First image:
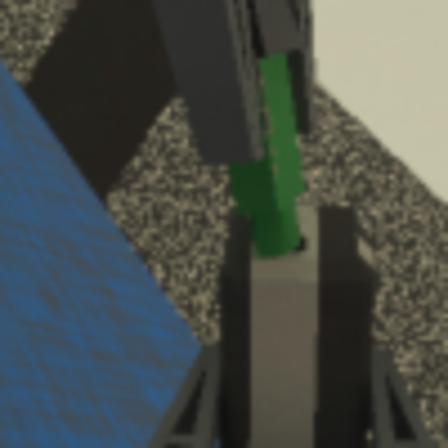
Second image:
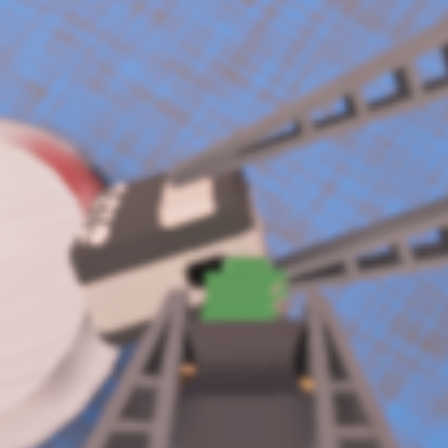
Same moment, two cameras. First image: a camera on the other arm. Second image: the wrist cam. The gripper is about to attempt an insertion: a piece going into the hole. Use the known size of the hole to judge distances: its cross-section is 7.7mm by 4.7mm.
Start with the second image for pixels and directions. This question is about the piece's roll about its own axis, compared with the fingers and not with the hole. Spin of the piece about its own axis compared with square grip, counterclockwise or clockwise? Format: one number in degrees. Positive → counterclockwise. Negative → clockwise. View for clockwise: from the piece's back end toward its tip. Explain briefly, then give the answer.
Across its tip, its midline runs from (222, 269) to (272, 267)
Square in the fingers, that would run from (222, 267) to (272, 268)
So it's rolled about 4° counterclockwise
Answer: 4

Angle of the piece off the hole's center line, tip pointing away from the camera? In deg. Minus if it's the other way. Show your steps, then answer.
If it were straight, the piece would be seen about 17° from end-on
It's seen about 28° from end-on
Its back end leans 28 - 17 = 11° farther from the camera, so its tip points closer to the camera
Answer: -11

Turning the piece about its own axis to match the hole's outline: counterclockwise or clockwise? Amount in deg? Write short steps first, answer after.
Across its tip, its midline runs from (222, 269) to (272, 267)
Matched to the hole, that would run from (224, 274) to (271, 261)
So it's rolled about 15° clockwise
Answer: 15° counterclockwise

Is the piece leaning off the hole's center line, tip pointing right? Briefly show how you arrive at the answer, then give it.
Tip at (247, 268)
30 mm back along its center line: (245, 383)
If it were straight, that would be at (254, 341)
The difference has a component of 10.0 px left
At about 8.27 px/mm, that's 10.0 / 8.27 = 1.2 mm
Its back end leans asin(1.2 / 30) = 2° that way, so its tip points right
Answer: Yes
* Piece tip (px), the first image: (279, 249)
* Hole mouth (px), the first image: (288, 243)
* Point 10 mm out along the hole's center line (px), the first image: (289, 164)
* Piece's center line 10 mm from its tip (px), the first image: (266, 166)
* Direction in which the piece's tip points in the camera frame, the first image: [0.15, 0.96, 0.23]
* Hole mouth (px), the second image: (209, 271)
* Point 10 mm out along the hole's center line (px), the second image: (208, 293)
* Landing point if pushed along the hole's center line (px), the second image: (247, 266)
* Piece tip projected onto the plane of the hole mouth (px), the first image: (279, 257)
